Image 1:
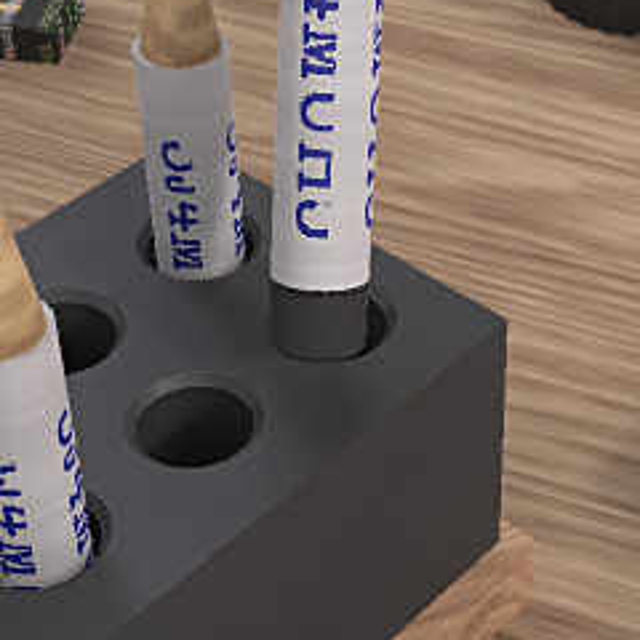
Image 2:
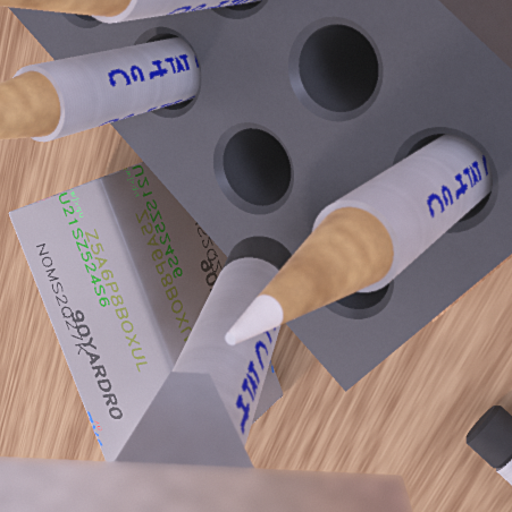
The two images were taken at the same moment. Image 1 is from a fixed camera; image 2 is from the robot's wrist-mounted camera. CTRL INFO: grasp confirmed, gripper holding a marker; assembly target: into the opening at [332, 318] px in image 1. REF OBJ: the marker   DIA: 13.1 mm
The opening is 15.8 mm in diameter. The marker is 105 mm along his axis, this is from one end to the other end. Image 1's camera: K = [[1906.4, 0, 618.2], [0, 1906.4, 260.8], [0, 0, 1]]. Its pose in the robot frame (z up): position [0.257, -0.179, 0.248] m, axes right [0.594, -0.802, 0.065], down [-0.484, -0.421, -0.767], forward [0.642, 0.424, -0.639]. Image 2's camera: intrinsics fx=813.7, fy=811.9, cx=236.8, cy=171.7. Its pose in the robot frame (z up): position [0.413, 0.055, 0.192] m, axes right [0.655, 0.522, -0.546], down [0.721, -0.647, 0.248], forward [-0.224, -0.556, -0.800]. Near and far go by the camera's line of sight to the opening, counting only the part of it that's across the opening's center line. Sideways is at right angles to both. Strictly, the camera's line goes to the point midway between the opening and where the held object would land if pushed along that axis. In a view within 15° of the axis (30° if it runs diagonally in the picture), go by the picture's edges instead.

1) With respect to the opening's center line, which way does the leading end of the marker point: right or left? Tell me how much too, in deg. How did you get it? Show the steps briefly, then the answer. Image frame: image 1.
Leading end at (316, 347)
30 mm back along its center line: (325, 135)
If it were straight, that would be at (308, 172)
The difference has a component of 19.2 px right
At about 7.84 px/mm, that's 19.2 / 7.84 = 2.4 mm
Its back end leans asin(2.4 / 30) = 5° that way, so its leading end points left
=> 5° left
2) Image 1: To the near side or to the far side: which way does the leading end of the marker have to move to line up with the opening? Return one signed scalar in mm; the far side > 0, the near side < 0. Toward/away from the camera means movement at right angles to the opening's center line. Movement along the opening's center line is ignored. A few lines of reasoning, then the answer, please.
Image 1: leading end at (316, 347), opening at (332, 318)
Image 2: leading end at (262, 265), opening at (347, 272)
Let g be the gap along the axis, d the offset away from image 1's camera, and s the offset to the right in image 1
s ≈ -2.4 mm
In image 1 it looks -4.0 mm out along the axis: 0.75 g + 0.66 d = -4.0
In image 2 it looks 11.7 mm out along the axis: 0.56 g - 0.63 d + 0.54 s = 11.7
Solving: g = 7.2 mm, d = -14.2 mm
=> 14.2
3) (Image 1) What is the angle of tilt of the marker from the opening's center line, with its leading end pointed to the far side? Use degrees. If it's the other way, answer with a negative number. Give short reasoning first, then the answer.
If it were straight, the marker would be seen about 48° from end-on
It's seen about 69° from end-on
Its back end leans 69 - 48 = 21° to the far side, so its leading end points to the near side
=> -21
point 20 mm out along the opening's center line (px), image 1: (327, 209)
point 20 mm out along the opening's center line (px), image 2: (295, 314)
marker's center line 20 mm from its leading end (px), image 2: (242, 317)
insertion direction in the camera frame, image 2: [0.55, -0.25, 0.80]
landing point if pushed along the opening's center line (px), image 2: (281, 252)
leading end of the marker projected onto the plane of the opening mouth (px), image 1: (318, 386)
